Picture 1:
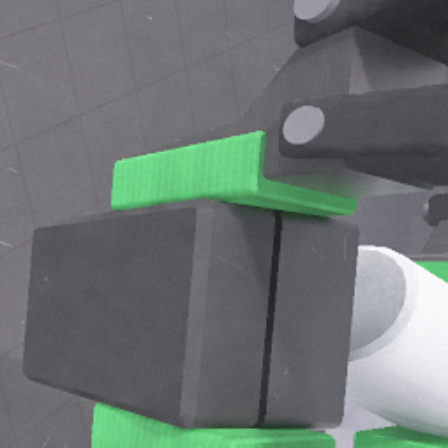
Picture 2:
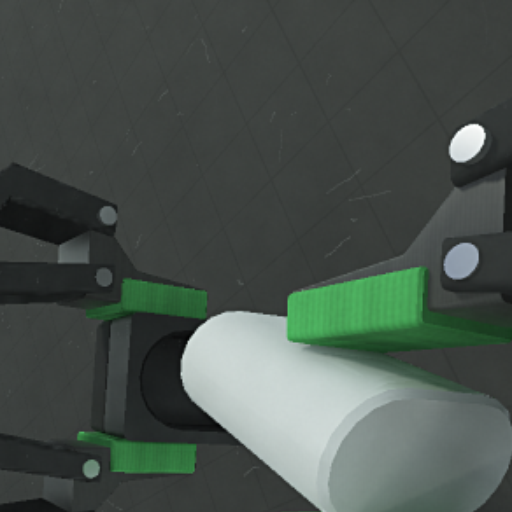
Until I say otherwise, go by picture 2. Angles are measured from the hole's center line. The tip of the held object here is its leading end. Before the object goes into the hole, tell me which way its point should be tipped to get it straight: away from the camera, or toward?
Toward
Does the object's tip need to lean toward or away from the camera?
It needs to lean toward the camera.
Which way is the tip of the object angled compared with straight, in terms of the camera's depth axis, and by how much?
Away from the camera, 2°
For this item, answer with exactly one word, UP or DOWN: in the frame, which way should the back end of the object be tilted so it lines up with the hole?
UP
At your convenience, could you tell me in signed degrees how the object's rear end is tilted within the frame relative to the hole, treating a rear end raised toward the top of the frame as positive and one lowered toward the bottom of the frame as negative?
-18°
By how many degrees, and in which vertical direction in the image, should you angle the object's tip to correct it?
18° down
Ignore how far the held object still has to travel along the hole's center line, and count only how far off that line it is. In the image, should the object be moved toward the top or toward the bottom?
Bottom
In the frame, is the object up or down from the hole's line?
It's up from the line in the frame.
